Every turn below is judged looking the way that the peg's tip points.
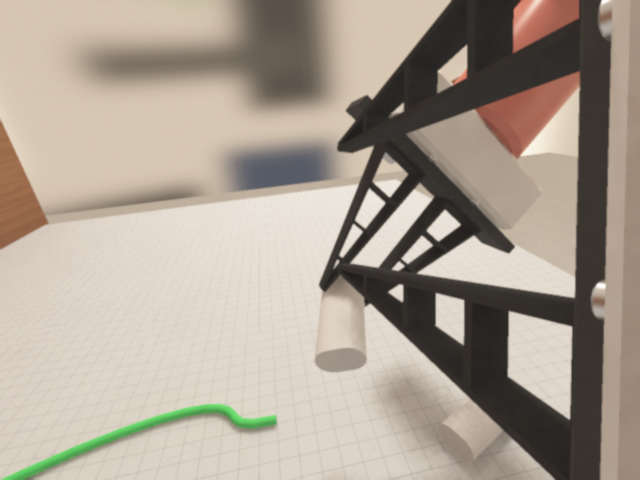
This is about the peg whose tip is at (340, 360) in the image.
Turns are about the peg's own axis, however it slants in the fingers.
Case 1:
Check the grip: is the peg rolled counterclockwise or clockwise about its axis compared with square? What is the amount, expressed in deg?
counterclockwise, 28 deg
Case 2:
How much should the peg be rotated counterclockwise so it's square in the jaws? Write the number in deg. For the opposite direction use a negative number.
-28
